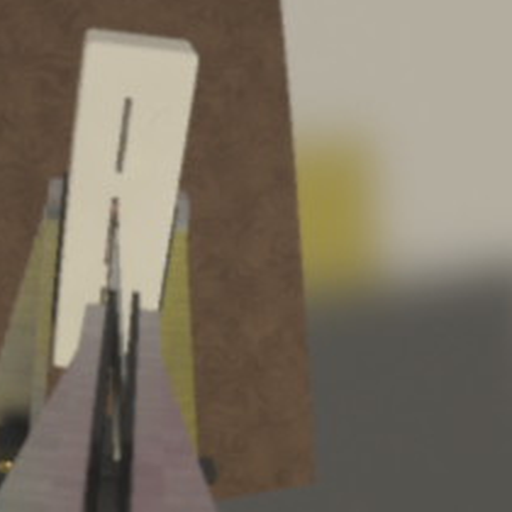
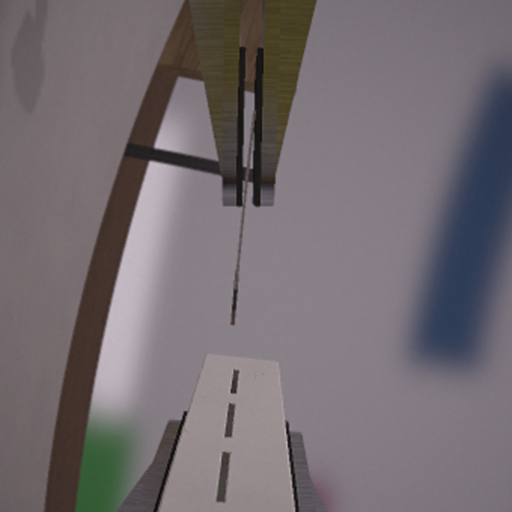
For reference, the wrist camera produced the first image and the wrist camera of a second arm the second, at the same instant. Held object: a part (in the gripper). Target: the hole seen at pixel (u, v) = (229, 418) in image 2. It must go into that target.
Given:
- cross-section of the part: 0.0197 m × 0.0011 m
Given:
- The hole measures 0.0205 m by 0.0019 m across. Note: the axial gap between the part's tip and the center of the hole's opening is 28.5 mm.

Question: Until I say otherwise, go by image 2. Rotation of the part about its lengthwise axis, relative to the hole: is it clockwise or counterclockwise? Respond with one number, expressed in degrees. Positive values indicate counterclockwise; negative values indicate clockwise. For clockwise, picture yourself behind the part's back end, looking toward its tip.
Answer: 2
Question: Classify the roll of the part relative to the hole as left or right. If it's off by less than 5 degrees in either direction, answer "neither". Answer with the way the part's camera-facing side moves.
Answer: neither
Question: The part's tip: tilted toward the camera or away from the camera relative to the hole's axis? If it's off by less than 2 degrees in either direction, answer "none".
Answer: Away
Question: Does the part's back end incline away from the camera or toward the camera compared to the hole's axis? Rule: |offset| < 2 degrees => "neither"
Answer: Toward
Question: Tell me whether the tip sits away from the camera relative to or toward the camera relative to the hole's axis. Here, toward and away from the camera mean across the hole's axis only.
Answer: Away
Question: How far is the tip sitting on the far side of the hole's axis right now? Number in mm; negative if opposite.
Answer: 12
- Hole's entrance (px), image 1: x=111, y=231
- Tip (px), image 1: x=111, y=240
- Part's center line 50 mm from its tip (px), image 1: x=118, y=395
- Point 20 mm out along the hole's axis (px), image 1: x=113, y=268
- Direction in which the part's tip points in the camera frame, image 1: [-0.13, -0.40, 0.91]
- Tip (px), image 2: x=233, y=312
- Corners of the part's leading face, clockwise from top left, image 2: x=232, y=300, x=236, y=300, x=234, y=325, x=230, y=324
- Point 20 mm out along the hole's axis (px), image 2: x=235, y=354
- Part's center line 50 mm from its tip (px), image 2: x=251, y=137
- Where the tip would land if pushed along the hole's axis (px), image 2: x=225, y=399
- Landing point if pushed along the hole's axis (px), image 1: x=108, y=190
